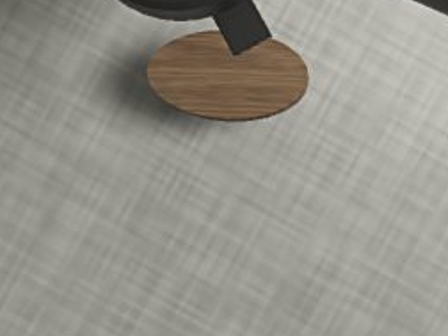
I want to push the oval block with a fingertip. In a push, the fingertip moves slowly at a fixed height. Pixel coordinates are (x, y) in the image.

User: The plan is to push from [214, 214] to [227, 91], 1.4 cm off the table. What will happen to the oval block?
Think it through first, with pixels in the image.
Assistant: In the image, it goes mostly up.
The center of mass is at [229, 76].
The push's line passes through the center of mass.
Pushing up, through the center of mass, slides it with almost no turn.
Answer: It slides along with almost no turn.
